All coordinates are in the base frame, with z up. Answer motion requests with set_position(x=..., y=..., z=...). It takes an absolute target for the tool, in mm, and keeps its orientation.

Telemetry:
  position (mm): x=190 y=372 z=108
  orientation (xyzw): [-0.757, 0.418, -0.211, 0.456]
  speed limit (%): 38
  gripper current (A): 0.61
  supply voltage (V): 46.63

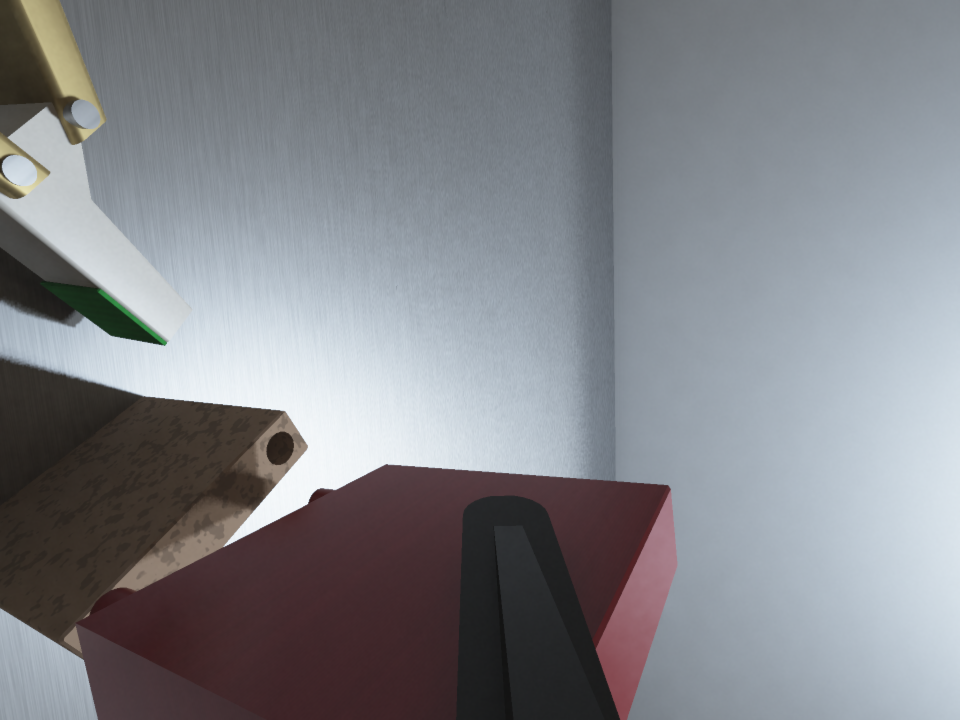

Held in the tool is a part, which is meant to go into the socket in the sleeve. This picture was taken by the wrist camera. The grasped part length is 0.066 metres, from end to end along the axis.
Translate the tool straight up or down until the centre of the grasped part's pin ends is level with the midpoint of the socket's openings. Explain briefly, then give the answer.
Now at x=190 y=372 z=108
Move by x=0 y=0 z=-7
x: 190 + 0 = 190
y: 372 + 0 = 372
z: 108 - 7 = 101
Final answer: set_position(x=190, y=372, z=101)
